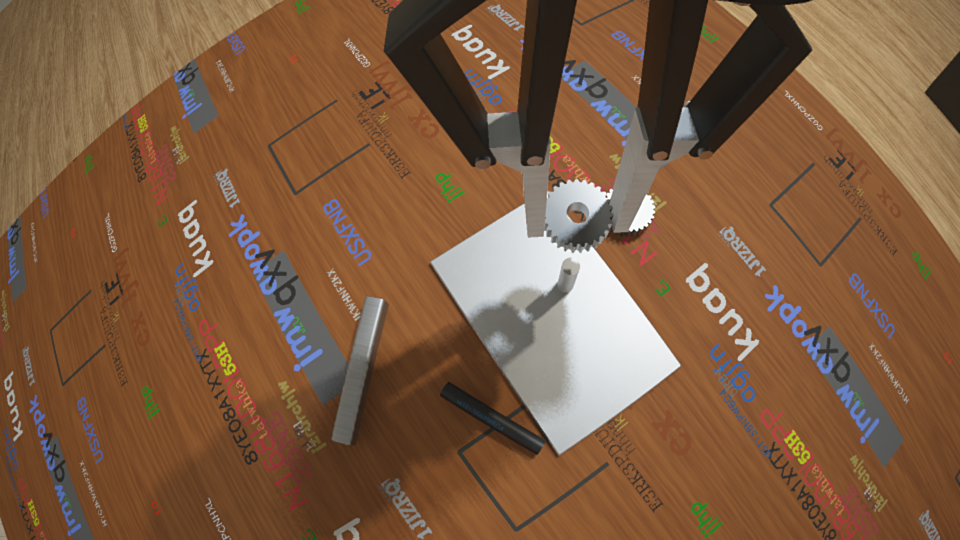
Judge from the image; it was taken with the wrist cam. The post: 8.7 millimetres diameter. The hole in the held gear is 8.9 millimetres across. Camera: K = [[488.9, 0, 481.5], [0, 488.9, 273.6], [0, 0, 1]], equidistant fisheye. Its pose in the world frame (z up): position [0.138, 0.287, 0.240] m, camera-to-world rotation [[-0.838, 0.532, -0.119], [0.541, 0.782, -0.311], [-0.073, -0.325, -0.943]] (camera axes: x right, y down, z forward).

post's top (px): [571, 266]
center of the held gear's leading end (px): [575, 220]
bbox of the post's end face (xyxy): [561, 257, 580, 275]
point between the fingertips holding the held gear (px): [576, 219]
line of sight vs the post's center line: 21°
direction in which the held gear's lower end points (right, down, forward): [0.10, 0.22, 0.97]
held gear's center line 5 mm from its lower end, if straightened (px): [577, 215]
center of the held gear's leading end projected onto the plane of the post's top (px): [569, 247]
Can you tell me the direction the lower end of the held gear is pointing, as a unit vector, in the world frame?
[-0.08, -0.07, -0.99]
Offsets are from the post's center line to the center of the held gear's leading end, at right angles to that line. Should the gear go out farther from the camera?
No
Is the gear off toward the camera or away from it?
away
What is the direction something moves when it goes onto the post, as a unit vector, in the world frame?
[0.00, 0.00, -1.00]
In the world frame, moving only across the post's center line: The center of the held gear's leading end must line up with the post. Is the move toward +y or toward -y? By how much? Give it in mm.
8 mm +y
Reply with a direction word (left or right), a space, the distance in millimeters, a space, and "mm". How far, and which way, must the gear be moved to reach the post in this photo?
right 3 mm
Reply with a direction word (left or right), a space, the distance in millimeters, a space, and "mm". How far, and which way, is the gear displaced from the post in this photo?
left 3 mm
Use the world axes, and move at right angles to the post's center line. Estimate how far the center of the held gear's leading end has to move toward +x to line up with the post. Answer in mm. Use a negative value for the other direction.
5
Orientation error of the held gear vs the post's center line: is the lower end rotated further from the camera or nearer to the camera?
further
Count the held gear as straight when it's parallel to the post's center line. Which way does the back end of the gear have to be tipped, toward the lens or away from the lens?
Away from the lens
